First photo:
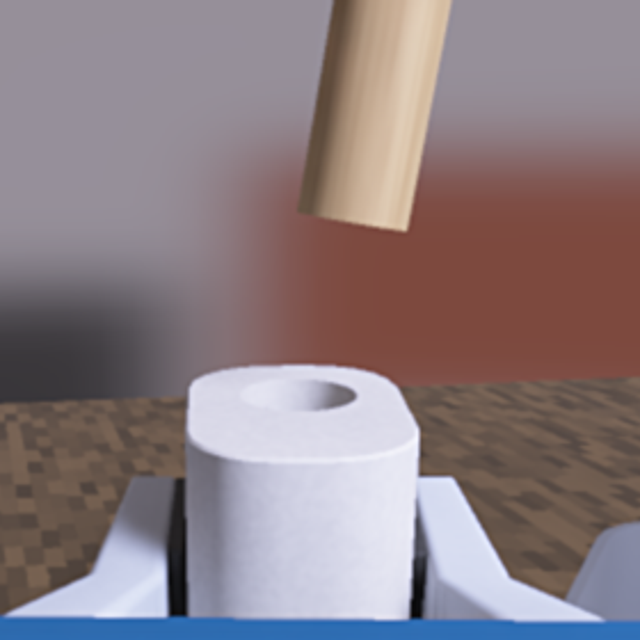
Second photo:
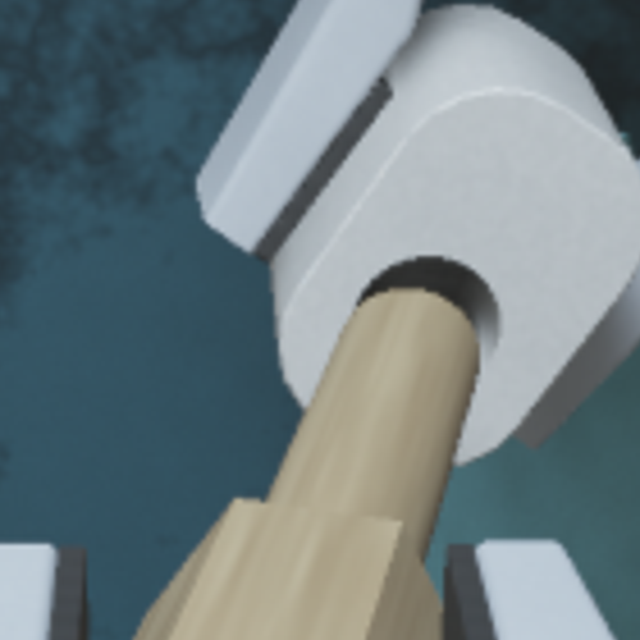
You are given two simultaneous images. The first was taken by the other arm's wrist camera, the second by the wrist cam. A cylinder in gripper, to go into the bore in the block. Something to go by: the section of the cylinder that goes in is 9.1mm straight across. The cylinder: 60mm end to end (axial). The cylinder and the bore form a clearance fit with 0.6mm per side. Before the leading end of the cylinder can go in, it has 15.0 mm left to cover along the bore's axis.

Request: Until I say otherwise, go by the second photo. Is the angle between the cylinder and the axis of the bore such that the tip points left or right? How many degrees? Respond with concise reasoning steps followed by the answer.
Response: Tip at (408, 358)
30 mm back along its center line: (336, 556)
If it were straight, that would be at (453, 558)
The difference has a component of 113.3 px left
At about 19.11 px/mm, that's 113.3 / 19.11 = 5.9 mm
Its back end leans asin(5.9 / 30) = 11° that way, so its tip points right
Answer: 11° right
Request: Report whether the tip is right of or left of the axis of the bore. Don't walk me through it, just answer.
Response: left
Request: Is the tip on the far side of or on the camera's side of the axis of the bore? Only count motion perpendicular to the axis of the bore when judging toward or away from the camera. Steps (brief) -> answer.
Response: The second photo: tip at (408, 358), bore at (425, 327)
The first photo: tip at (351, 221), bore at (298, 394)
Let g be the gap along the axis, d the offset away from the second photo's camera, and s the offset to the right in the second photo
s ≈ -1.6 mm
In the second photo it looks 1.6 mm out along the axis: 0.35 g + 0.94 d + 0.01 s = 1.6
In the first photo it looks 14.2 mm out along the axis: 0.96 g + 0.17 d - 0.22 s = 14.2
Solving: g = 15.1 mm, d = -3.9 mm
Answer: camera's side
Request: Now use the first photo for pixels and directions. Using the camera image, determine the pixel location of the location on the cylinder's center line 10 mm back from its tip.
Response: (374, 94)
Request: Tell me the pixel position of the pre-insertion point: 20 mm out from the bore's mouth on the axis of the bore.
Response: (303, 157)
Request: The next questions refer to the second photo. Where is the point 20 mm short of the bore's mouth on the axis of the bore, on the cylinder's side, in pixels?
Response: (453, 437)
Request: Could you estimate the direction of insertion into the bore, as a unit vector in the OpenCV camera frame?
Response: [0.03, -0.45, 0.89]
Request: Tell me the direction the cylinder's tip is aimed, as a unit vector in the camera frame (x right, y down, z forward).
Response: [0.23, -0.44, 0.87]
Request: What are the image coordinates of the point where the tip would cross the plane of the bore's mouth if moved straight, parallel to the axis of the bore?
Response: (390, 281)
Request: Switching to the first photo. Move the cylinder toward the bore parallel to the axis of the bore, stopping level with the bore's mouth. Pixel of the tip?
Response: (345, 398)
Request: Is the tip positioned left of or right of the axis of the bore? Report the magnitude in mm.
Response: 4.1 mm right
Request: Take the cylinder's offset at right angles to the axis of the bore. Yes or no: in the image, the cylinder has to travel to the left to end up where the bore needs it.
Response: Yes
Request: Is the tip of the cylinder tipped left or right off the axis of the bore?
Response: left
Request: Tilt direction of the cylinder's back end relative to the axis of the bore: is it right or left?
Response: right
